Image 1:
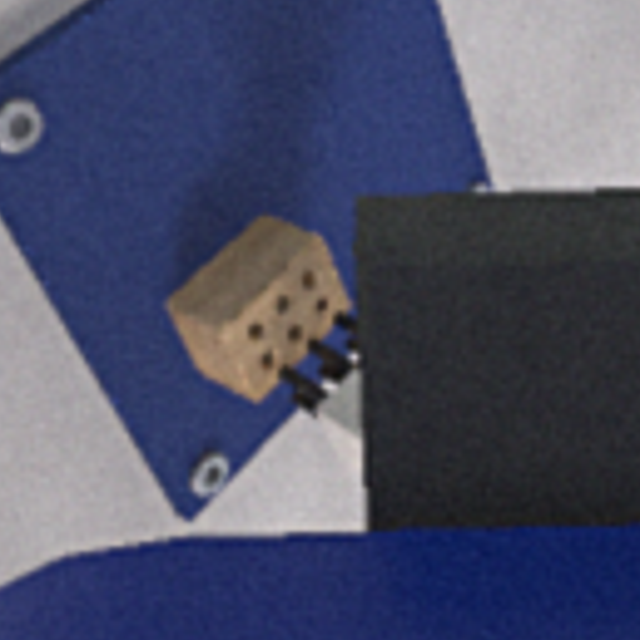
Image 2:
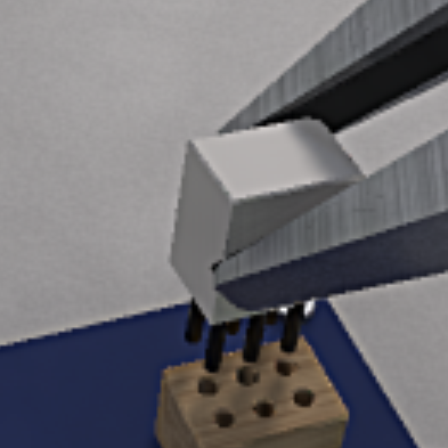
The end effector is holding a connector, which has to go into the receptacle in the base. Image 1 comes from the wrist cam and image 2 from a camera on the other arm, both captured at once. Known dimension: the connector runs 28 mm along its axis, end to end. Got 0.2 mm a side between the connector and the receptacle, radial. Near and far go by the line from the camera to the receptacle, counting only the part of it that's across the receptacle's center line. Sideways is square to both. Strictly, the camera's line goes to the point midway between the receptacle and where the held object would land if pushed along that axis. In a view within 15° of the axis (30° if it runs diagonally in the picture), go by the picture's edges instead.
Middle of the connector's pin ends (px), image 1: (317, 356)
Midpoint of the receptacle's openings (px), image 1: (290, 319)
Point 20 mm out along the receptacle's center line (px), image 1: (406, 373)
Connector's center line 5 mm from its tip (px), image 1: (343, 373)
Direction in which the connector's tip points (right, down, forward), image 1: [-0.69, -0.29, 0.66]
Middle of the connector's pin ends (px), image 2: (240, 343)
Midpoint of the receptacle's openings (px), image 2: (255, 391)
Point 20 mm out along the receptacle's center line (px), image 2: (278, 273)
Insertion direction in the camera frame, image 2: [-0.09, 0.67, 0.74]
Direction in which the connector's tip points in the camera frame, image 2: [-0.11, 0.72, 0.69]
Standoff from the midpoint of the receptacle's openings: 2.6 mm
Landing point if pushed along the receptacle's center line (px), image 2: (237, 357)
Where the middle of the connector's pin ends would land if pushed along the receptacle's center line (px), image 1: (303, 350)
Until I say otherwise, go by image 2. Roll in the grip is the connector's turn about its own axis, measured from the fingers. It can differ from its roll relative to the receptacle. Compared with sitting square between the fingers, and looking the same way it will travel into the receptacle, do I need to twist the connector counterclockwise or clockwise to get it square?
clockwise
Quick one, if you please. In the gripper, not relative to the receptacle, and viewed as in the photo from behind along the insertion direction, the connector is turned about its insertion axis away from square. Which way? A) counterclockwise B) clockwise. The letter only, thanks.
A
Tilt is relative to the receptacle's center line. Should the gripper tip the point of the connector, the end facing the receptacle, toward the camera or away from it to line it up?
Away from it
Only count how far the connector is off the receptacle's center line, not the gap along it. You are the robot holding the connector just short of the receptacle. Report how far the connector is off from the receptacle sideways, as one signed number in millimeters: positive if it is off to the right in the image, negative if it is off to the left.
-2.8 mm
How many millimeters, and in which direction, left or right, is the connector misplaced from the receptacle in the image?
2.8 mm, left
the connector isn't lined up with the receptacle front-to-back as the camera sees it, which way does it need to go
forward, toward the camera
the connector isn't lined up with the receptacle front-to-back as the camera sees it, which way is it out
back, away from the camera
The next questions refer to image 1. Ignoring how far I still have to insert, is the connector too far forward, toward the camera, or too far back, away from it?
It's too far back.
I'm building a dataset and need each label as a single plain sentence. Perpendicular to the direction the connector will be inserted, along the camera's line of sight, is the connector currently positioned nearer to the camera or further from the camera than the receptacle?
It is positioned further from the camera.
